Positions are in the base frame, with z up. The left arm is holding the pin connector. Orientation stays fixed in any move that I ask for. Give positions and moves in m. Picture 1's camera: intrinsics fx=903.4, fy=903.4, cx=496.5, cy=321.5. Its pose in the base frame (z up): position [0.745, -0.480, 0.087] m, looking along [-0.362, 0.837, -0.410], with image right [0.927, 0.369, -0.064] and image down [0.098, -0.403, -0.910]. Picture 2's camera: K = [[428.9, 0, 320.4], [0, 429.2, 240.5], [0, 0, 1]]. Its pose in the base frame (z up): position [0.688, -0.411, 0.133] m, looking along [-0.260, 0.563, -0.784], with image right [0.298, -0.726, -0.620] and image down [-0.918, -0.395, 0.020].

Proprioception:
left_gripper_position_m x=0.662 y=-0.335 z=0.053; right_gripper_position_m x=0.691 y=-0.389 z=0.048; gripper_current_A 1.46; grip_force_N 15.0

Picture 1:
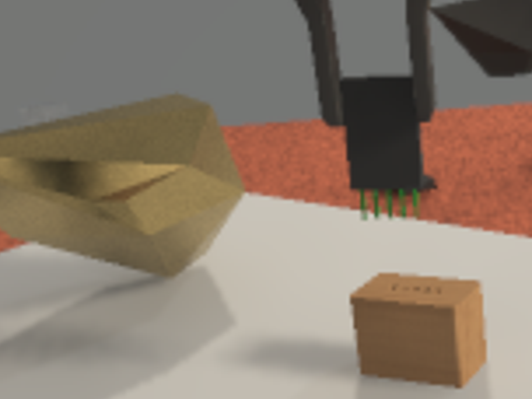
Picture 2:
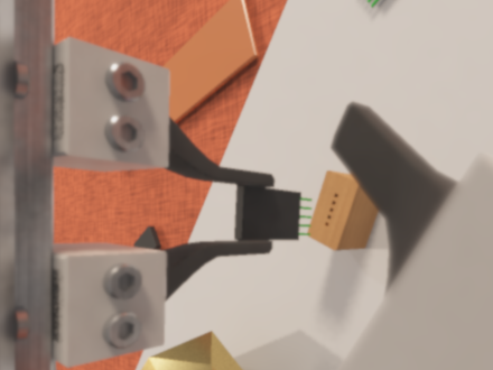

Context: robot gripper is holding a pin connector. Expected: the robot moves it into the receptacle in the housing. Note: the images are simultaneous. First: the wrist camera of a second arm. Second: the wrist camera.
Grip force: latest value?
15.0 N

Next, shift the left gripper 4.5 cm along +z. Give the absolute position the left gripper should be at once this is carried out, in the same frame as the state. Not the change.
x=0.662 y=-0.335 z=0.098
